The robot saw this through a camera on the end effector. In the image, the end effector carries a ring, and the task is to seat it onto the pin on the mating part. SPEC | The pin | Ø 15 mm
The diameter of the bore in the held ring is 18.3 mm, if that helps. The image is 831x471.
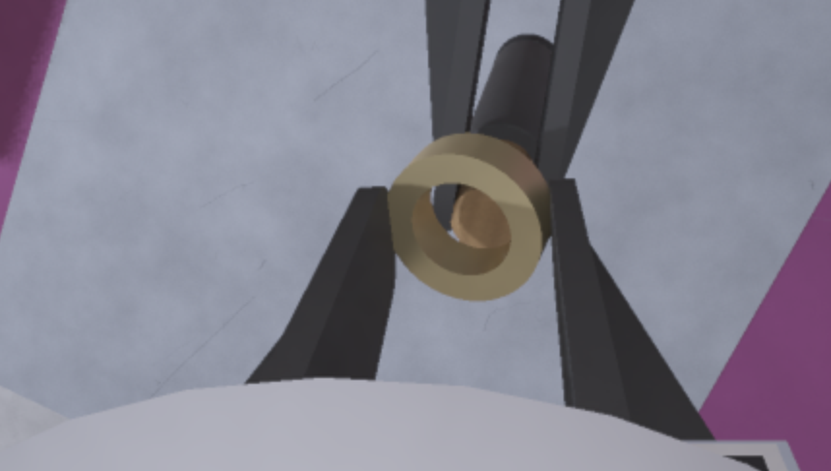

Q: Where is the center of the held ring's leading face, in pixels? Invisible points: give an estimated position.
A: (477, 205)
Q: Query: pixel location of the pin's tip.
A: (486, 226)
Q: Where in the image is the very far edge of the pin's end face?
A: (479, 249)
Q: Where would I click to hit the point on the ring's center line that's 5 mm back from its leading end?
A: (468, 217)
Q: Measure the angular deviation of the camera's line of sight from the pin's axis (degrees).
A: 29 degrees
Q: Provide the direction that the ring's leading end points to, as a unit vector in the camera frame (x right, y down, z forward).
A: [0.36, -0.38, 0.85]
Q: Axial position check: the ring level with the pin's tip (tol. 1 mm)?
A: no
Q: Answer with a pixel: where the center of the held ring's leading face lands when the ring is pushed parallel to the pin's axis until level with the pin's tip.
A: (482, 187)
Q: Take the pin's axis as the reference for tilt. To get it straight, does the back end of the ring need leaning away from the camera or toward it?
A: Toward the camera
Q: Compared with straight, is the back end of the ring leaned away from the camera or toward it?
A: Away from the camera
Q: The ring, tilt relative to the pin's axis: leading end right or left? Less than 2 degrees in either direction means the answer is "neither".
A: right
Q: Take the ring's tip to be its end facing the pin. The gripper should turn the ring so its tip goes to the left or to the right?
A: So the tip goes to the left.
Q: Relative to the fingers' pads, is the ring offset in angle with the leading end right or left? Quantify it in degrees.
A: right, 16 degrees
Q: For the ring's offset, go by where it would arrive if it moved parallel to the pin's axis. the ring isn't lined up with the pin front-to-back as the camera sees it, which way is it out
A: forward, toward the camera
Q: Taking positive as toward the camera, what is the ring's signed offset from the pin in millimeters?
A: +8.0 mm
